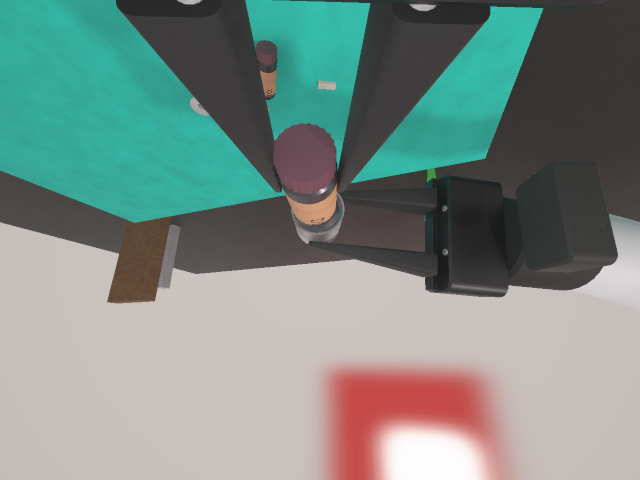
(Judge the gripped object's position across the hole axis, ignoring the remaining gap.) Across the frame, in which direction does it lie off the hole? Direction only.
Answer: left

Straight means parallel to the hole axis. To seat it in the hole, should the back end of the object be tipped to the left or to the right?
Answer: right

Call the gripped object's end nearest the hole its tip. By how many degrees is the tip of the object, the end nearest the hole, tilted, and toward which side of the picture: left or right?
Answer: 3° to the right

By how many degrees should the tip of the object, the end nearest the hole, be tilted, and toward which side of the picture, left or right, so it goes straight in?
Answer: 3° to the left
